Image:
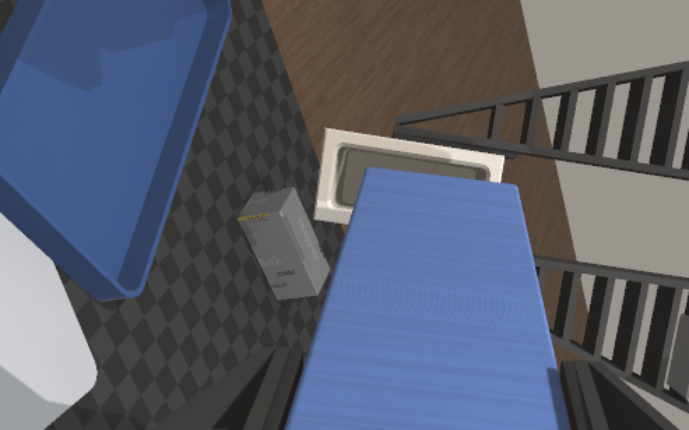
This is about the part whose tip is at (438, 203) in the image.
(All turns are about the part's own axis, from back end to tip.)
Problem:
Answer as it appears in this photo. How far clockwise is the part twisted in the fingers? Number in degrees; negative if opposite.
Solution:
4

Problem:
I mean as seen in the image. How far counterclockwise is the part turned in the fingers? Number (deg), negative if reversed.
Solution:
-4
